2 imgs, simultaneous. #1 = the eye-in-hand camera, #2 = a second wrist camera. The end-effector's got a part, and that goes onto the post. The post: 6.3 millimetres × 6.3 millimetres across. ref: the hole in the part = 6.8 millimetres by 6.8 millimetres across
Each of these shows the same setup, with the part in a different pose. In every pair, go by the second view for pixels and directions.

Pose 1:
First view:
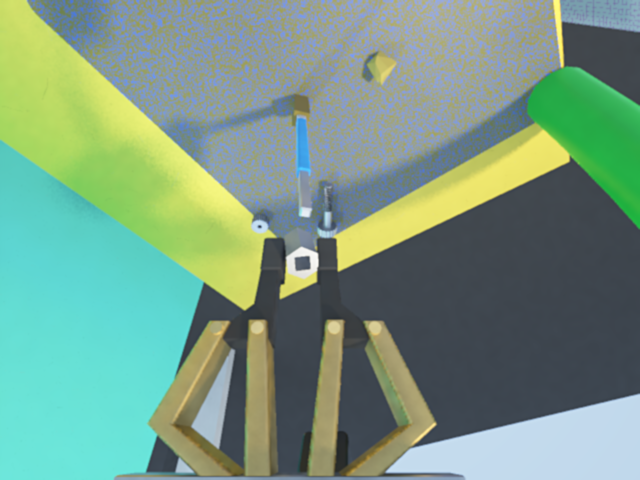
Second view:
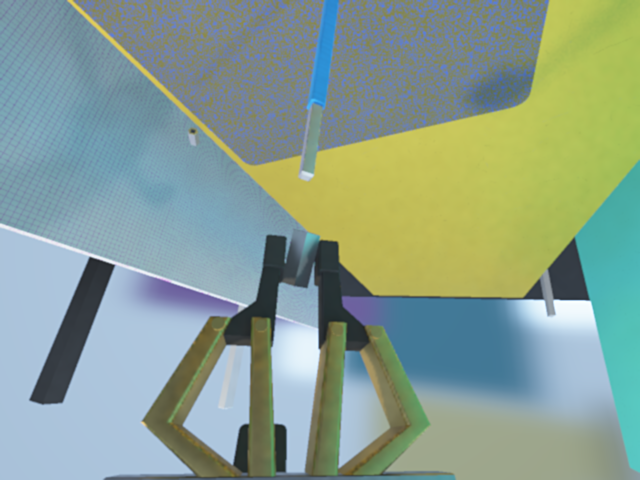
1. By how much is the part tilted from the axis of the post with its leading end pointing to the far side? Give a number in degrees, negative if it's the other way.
-19
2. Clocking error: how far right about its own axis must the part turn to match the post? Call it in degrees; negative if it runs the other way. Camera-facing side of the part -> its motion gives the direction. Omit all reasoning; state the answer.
15
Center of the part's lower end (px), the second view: x=306, y=232

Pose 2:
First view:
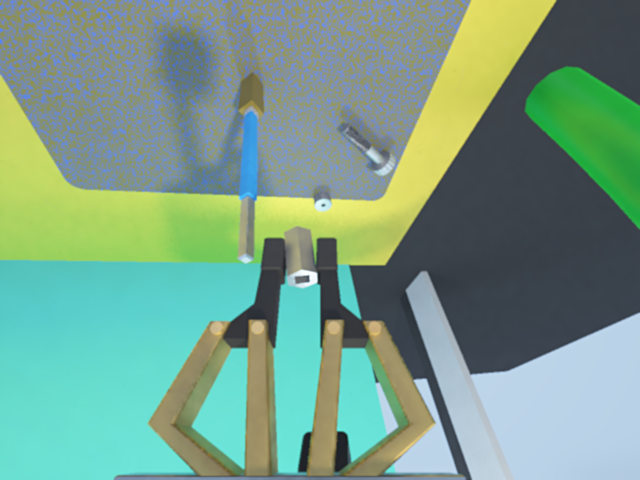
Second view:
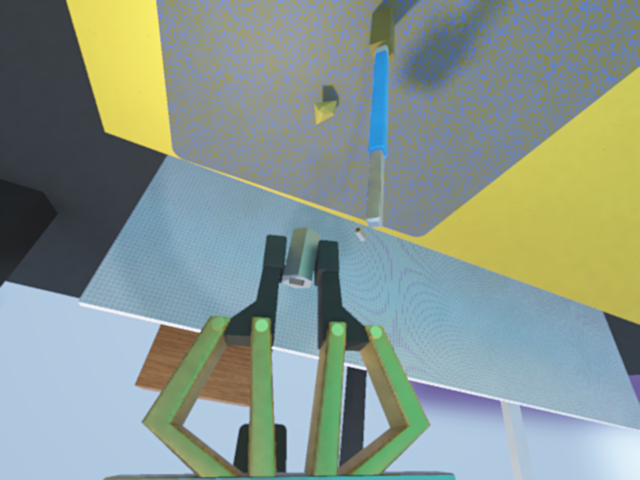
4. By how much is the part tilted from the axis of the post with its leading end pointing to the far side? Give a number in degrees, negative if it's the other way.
0
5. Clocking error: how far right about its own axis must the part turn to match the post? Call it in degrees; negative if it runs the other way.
-32
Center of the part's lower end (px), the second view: x=305, y=235
